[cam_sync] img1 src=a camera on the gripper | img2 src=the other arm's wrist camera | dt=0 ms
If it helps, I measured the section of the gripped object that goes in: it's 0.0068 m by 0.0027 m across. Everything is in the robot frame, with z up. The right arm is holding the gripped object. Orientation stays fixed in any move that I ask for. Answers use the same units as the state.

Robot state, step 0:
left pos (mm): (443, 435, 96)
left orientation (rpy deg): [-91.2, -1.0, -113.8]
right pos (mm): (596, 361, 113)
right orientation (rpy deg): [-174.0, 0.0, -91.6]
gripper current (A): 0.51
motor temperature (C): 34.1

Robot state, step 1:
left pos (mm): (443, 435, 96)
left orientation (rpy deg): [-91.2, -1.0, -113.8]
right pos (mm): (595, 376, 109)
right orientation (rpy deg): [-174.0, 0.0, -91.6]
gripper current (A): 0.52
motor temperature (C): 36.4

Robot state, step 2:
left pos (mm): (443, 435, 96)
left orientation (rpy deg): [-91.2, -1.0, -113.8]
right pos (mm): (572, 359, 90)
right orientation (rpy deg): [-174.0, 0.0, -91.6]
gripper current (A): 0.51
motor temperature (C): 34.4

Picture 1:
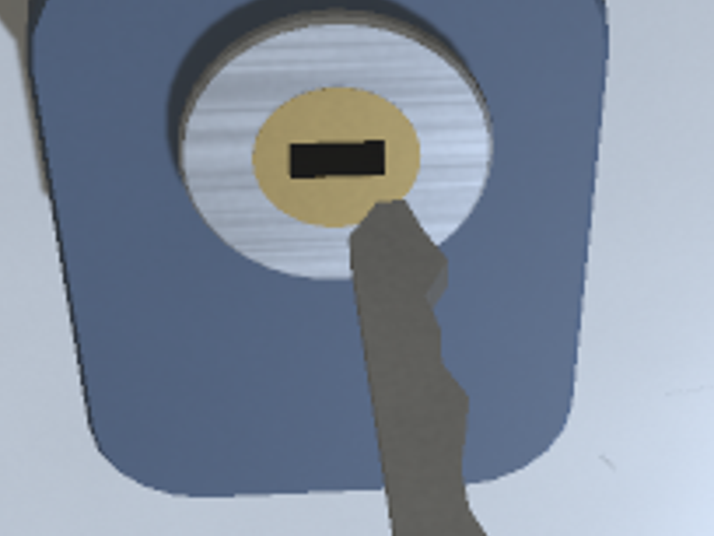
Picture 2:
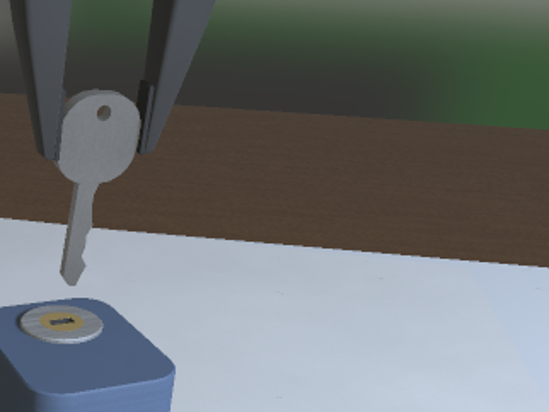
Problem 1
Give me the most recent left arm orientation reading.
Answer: [-91.2, -1.0, -113.8]

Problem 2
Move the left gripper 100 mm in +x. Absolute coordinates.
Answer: (543, 435, 96)

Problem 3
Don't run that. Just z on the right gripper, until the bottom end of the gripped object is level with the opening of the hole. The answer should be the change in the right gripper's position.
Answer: (0, 0, -10)

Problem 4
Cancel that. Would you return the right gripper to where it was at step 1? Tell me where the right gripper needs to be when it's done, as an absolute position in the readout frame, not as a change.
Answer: (595, 376, 109)
